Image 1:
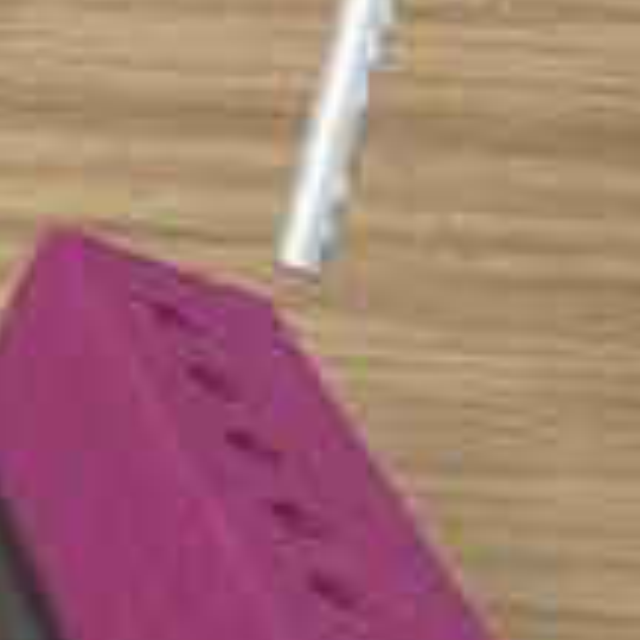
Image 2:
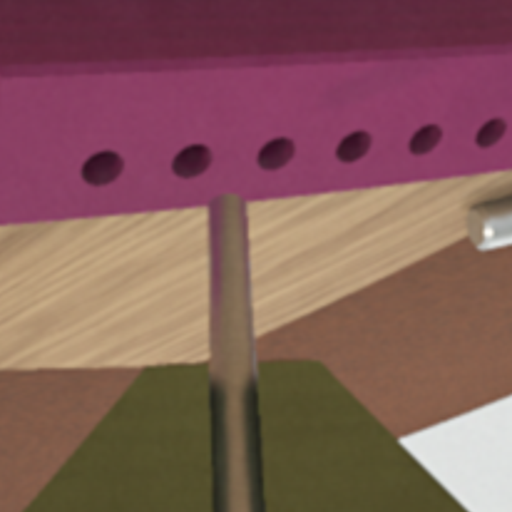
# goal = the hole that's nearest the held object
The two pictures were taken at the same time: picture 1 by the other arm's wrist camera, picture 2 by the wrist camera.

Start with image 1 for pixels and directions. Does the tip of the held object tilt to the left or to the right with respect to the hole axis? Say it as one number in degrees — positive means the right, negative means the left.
13
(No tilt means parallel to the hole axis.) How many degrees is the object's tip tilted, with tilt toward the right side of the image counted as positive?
13°
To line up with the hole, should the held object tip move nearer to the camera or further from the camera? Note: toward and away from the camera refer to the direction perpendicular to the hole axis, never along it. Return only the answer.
Nearer
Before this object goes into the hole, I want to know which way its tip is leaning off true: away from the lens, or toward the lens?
Toward the lens
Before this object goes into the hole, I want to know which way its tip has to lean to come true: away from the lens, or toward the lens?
Away from the lens
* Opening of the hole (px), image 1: (216, 382)
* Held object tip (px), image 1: (298, 272)
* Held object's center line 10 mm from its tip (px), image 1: (331, 147)
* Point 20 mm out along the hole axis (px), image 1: (332, 160)
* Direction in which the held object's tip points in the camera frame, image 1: [-0.25, 0.97, -0.01]
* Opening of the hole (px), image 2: (192, 161)
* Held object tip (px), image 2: (227, 206)
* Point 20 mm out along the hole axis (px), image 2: (261, 279)
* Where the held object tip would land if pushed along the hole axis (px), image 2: (192, 147)
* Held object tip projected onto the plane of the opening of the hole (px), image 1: (237, 387)
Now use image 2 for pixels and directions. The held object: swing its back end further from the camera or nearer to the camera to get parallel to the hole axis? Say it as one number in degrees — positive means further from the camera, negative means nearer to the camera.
8
